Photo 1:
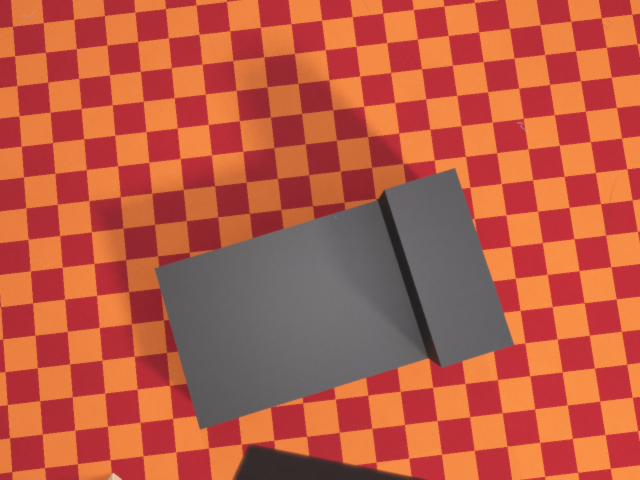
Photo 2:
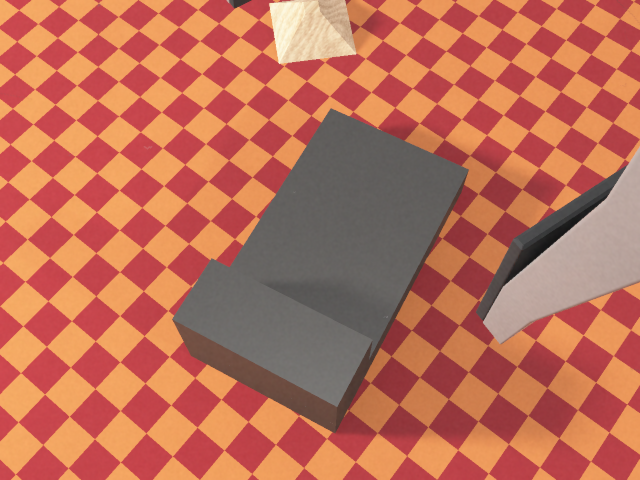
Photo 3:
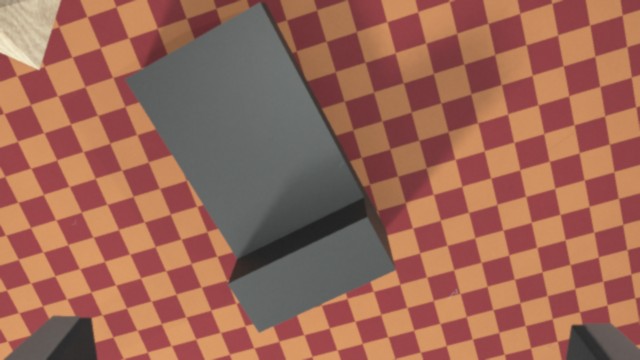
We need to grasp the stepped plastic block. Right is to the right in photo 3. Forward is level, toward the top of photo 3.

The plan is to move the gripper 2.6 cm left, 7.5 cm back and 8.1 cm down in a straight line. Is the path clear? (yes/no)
yes
